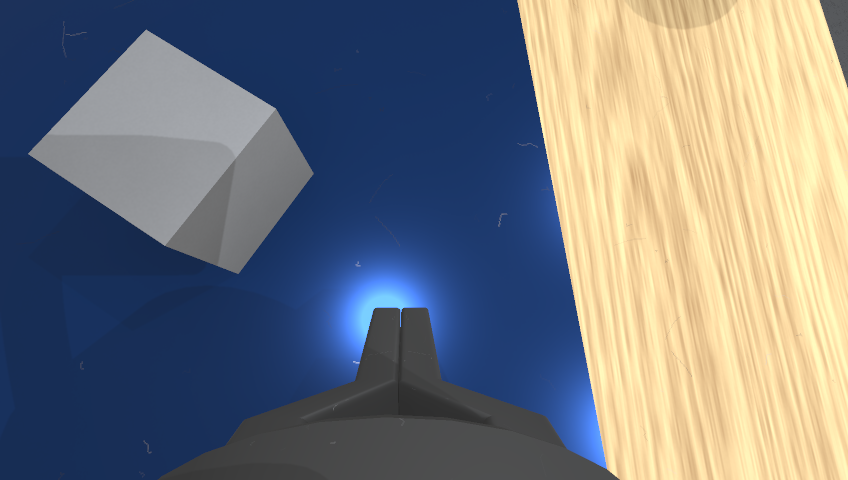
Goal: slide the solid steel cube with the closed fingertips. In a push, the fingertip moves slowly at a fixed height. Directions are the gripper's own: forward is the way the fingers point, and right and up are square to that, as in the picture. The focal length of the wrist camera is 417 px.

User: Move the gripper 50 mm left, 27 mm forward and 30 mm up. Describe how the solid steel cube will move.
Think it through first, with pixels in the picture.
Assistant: The push goes from (401, 336) to (225, 191).
In the picture, it goes mostly left.
The center of mass is at (197, 165). Projected to the push's height, it's at (191, 161).
The push's line passes through the center of mass.
Pushing left, through the center of mass, slides it with almost no turn.
Answer: It slides along with almost no turn.
